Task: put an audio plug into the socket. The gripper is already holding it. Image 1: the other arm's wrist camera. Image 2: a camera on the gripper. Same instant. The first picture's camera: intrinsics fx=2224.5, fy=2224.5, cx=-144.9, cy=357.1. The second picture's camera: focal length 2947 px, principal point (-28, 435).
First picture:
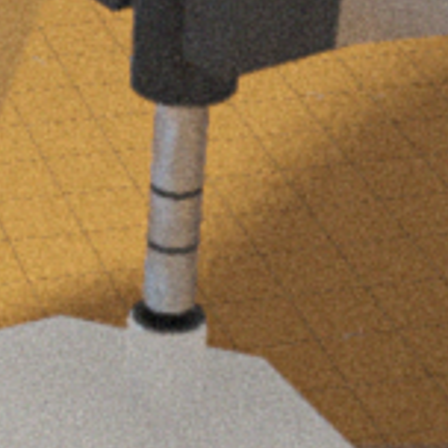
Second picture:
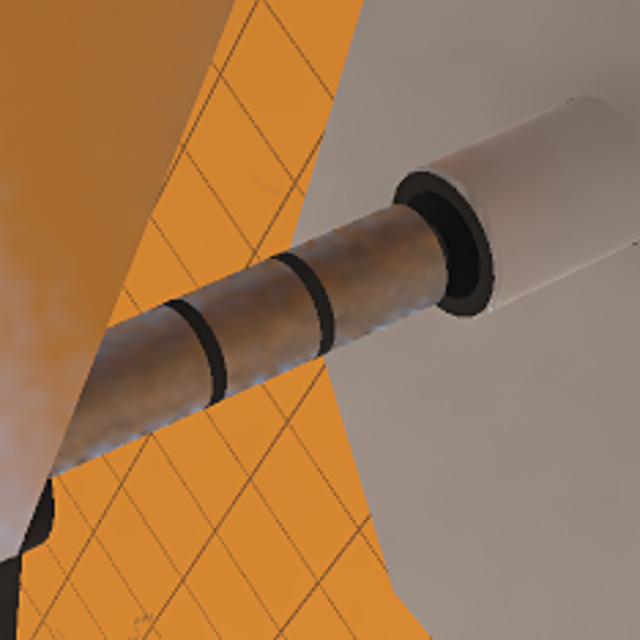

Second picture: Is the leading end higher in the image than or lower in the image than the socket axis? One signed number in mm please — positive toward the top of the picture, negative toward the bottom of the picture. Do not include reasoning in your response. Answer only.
0.2

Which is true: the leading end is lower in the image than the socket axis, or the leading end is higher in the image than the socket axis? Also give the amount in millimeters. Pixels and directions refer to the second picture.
Higher, 0.2 mm

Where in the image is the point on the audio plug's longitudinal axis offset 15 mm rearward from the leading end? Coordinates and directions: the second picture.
(215, 342)

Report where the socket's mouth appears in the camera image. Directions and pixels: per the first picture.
(168, 314)

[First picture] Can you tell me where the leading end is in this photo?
(168, 305)

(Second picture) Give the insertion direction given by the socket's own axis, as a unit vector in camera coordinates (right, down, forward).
[0.84, -0.38, 0.39]

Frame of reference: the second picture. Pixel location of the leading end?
(424, 249)

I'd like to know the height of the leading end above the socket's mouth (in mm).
1.2 mm

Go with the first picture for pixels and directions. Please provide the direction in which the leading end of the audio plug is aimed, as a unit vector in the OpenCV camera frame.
[0.02, 0.84, 0.55]

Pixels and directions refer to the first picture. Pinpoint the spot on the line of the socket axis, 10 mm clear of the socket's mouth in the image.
(173, 244)

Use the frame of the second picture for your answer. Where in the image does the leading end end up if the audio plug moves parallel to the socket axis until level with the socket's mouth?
(440, 242)

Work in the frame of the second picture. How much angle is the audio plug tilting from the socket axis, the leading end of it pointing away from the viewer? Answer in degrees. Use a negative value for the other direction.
0

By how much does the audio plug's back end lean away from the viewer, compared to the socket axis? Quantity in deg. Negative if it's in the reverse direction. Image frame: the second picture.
0

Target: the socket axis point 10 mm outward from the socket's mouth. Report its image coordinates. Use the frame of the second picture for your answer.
(306, 306)

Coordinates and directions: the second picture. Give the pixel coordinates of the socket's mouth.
(442, 244)

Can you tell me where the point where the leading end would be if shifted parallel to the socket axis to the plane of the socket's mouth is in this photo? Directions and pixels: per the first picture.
(167, 313)

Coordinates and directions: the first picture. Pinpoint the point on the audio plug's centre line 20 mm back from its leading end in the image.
(178, 160)
